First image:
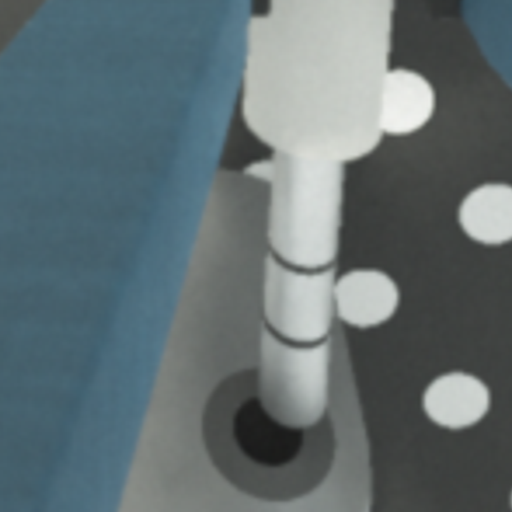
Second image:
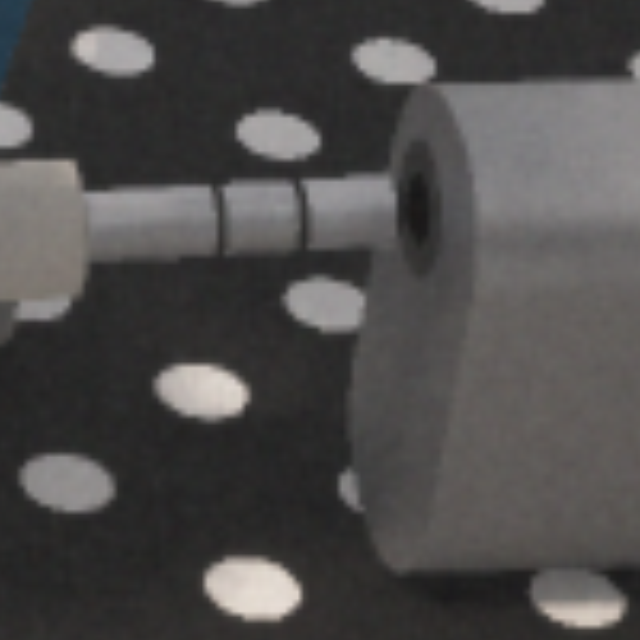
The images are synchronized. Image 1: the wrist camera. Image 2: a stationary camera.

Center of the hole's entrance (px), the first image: (268, 430)
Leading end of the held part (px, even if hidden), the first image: (290, 405)
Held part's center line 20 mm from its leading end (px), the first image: (304, 215)
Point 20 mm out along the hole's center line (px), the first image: (276, 249)
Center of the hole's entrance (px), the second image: (419, 208)
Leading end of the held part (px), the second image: (399, 209)
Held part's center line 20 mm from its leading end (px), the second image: (182, 221)
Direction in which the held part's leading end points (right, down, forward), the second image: [0.99, -0.05, 0.12]
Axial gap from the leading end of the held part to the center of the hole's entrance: 1.0 mm
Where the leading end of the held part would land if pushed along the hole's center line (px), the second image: (409, 209)
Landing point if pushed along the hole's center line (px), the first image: (290, 413)
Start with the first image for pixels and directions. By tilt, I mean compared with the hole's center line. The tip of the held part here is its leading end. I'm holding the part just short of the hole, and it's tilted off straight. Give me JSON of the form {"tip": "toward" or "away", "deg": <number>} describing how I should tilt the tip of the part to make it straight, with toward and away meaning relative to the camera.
{"tip": "away", "deg": 4}
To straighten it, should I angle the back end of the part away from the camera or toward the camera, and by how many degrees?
Toward the camera, 4 degrees
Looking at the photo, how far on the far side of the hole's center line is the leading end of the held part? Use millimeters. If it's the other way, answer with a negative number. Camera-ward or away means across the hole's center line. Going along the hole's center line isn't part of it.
2.1
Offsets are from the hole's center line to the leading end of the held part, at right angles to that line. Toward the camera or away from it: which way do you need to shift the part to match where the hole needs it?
Toward
